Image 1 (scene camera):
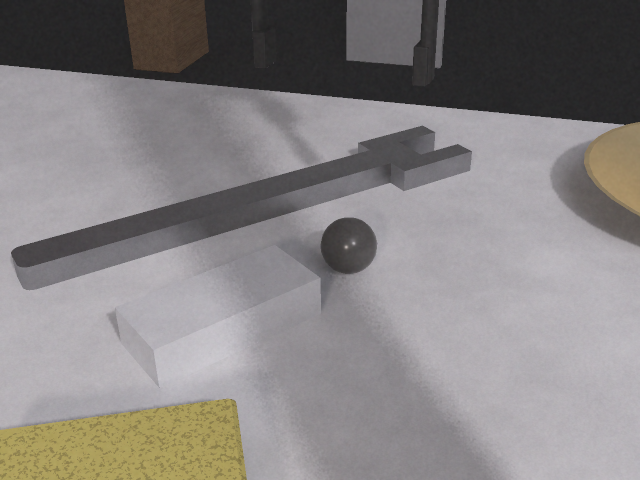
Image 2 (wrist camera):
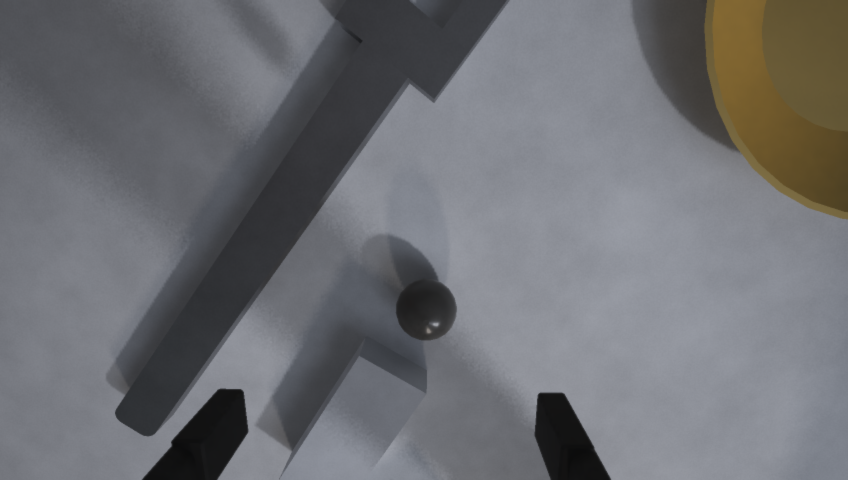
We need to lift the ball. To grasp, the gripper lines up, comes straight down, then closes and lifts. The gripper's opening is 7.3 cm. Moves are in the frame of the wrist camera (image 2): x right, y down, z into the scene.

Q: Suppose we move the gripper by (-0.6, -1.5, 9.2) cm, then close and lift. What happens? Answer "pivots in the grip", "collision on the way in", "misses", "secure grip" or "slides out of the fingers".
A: secure grip

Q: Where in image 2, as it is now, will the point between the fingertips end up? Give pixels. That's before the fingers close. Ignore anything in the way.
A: (395, 298)
